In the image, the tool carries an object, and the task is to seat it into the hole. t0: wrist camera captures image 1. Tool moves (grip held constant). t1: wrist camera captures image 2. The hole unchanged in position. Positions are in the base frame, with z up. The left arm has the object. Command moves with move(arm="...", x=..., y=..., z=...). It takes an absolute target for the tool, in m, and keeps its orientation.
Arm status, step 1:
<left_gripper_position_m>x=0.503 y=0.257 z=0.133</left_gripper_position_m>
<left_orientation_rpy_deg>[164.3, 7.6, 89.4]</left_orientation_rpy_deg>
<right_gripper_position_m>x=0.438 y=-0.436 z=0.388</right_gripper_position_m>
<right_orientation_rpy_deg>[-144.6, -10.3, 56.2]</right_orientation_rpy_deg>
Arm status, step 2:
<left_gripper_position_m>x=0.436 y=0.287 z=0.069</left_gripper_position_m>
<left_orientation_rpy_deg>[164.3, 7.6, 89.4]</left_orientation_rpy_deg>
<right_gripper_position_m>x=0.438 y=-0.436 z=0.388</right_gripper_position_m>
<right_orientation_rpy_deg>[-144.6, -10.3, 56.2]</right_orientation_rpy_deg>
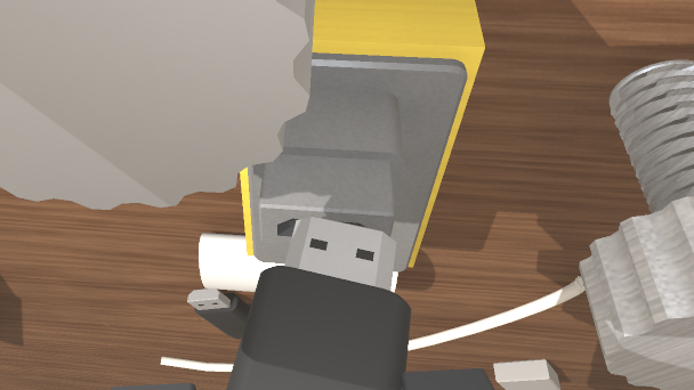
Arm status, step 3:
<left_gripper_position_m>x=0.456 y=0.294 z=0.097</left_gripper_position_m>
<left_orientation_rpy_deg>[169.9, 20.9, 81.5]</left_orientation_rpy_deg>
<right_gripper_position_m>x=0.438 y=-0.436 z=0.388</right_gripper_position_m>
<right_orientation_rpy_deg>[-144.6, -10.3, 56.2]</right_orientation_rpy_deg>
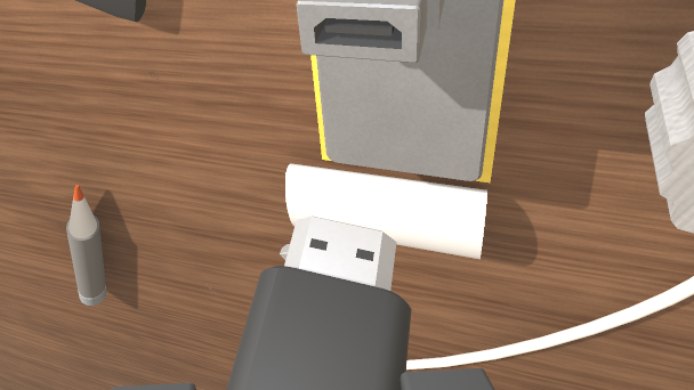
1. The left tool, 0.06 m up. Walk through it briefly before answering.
Now at x=0.456 y=0.294 z=0.097
Move by x=0.000 y=0.000 z=0.060
x: 0.456 + 0.000 = 0.456
y: 0.294 + 0.000 = 0.294
z: 0.097 + 0.060 = 0.157
=> move(arm="left", x=0.456, y=0.294, z=0.157)
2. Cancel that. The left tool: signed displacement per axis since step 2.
x=0.020 y=0.007 z=0.028
